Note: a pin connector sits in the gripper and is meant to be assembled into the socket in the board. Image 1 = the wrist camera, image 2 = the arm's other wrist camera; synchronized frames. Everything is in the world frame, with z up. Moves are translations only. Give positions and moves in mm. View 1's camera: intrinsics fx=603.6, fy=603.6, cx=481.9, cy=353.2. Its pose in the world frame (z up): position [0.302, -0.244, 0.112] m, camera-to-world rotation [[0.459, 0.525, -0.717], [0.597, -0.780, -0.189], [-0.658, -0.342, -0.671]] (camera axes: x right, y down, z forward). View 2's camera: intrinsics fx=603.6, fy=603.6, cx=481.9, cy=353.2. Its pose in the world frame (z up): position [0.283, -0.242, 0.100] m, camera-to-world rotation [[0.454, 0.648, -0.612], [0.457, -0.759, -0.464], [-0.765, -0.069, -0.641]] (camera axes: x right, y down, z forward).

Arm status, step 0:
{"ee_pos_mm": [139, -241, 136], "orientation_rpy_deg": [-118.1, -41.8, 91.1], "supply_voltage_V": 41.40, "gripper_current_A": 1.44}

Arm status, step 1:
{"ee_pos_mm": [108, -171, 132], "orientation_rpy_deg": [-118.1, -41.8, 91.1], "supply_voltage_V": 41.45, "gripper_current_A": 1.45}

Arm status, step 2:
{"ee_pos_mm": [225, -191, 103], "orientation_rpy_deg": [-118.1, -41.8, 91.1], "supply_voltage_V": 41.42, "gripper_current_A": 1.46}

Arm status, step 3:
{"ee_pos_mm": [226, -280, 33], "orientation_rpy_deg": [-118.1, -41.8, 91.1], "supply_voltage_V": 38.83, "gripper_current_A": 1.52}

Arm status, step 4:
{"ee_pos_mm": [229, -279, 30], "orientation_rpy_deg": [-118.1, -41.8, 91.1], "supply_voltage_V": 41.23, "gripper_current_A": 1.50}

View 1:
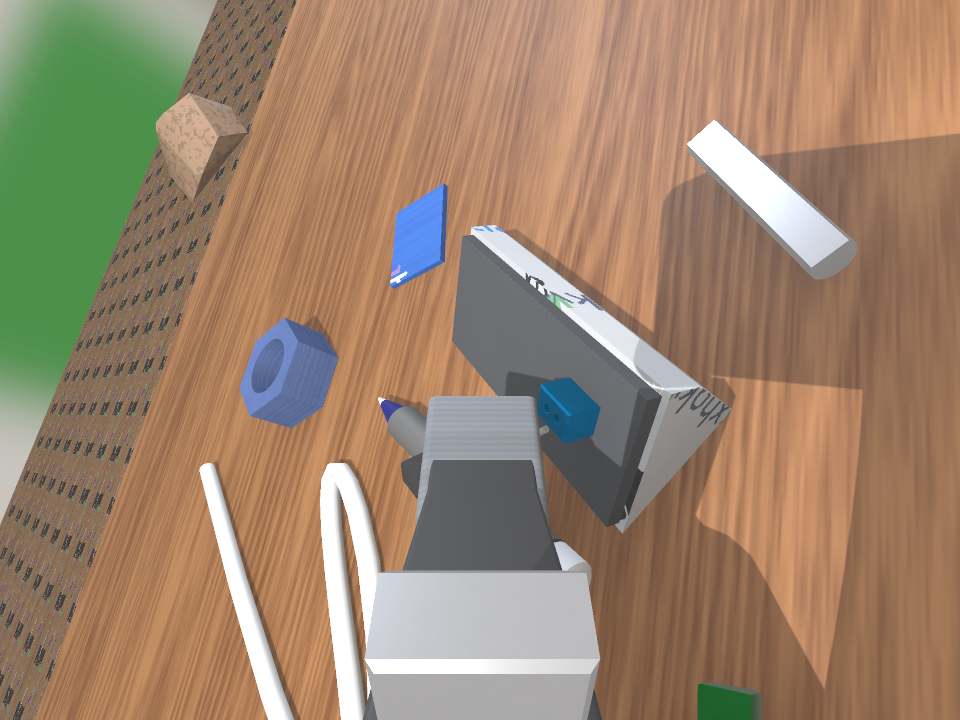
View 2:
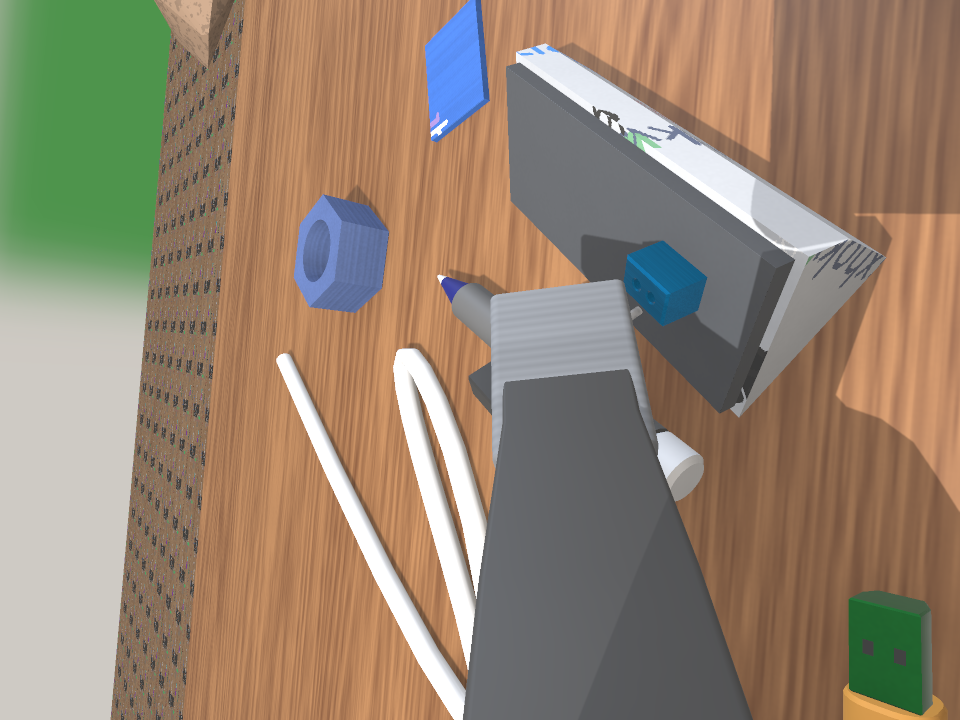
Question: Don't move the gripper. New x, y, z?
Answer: [229, -279, 30]
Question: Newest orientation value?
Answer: [-118.1, -41.8, 91.1]
